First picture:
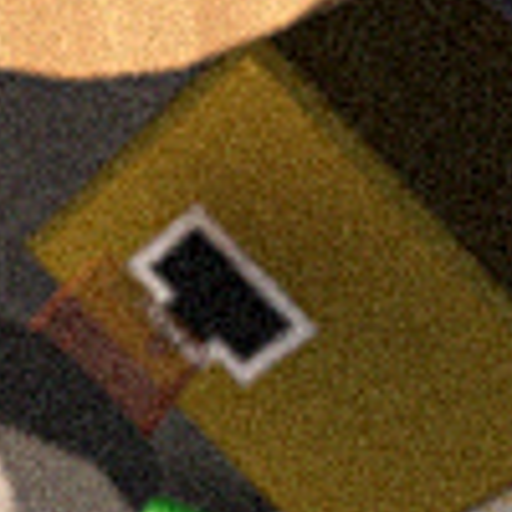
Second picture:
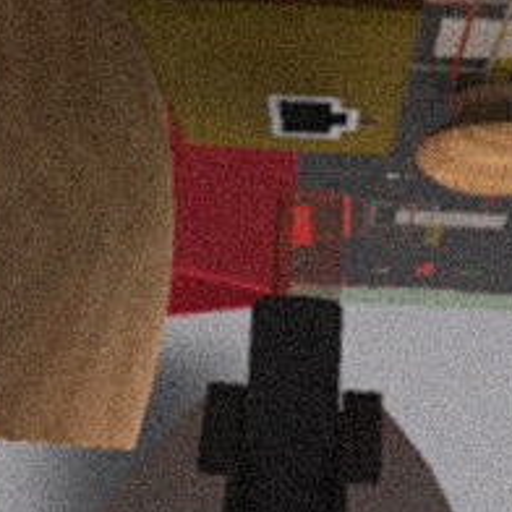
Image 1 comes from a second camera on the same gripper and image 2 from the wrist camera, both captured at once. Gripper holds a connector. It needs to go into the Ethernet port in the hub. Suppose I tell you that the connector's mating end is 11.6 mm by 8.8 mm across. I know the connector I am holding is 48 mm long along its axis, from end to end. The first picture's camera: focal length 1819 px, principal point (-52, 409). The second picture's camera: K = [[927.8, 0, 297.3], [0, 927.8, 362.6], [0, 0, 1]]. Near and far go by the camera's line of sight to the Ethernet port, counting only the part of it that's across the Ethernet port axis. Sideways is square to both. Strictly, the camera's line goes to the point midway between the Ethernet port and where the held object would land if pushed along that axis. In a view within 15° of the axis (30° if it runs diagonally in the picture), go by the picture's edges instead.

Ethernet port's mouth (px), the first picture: (220, 296)
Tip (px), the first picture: (136, 318)
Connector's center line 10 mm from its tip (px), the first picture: (83, 385)
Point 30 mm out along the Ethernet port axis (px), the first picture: (65, 493)
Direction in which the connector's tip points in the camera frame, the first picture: [0.47, -0.54, 0.70]
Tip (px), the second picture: (303, 199)
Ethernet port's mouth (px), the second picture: (305, 117)
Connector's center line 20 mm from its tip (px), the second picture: (296, 344)
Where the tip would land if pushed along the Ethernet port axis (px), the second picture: (308, 129)
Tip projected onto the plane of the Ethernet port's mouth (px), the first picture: (184, 261)

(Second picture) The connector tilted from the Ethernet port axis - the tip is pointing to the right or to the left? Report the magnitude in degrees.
Left, 1°

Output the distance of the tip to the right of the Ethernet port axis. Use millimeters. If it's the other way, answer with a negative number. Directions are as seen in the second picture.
0.4

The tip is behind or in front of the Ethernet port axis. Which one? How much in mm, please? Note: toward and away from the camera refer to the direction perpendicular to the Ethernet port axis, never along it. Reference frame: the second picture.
Behind, 4.2 mm

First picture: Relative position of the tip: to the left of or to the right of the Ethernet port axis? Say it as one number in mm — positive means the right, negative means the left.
-4.2

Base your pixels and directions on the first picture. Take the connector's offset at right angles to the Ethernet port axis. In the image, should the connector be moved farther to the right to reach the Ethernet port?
Yes
